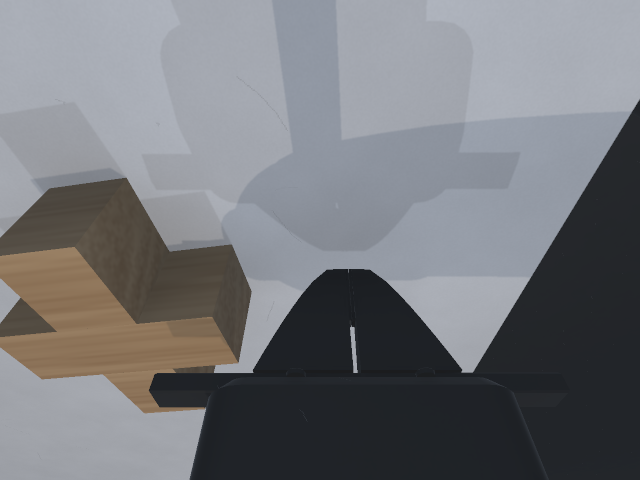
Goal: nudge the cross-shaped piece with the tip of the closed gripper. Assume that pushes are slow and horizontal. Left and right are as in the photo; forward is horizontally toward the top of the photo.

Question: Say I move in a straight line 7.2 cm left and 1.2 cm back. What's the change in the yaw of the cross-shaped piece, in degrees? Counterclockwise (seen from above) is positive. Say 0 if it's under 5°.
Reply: 0

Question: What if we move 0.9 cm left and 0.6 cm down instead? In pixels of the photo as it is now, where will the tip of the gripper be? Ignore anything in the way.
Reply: (325, 261)

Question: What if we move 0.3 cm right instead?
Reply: (355, 272)
